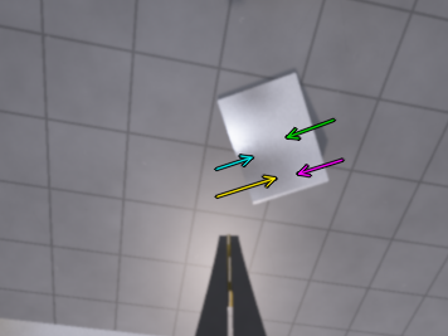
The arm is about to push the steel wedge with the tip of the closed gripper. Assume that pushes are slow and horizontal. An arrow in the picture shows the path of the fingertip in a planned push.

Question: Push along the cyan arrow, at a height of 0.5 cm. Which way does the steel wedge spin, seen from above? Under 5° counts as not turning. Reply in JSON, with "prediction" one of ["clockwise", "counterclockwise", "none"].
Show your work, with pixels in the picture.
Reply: The push goes from (216, 169) to (251, 157).
In the picture, it goes mostly right.
The center of mass is at (276, 150).
The push's line passes through the center of mass.
Pushing right, through the center of mass, slides it with almost no turn.
Answer: {"prediction": "none"}
